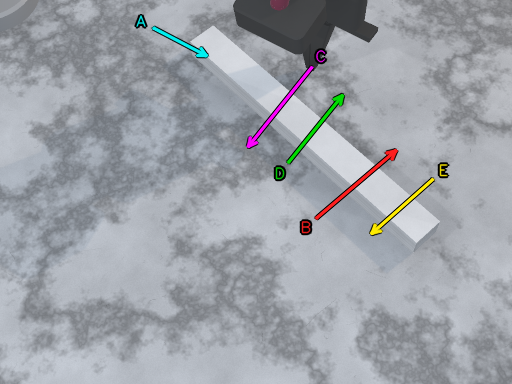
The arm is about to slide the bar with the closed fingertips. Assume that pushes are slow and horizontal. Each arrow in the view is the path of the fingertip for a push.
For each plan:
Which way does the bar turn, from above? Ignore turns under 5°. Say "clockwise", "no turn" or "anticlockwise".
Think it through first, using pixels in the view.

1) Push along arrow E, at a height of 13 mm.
Center of mass: (306, 131)
Path: (432, 179) to (371, 233)
Looking along the push, its line passes 106 mm left of the center of mass.
Pushing on the left turns it clockwise.
Answer: clockwise
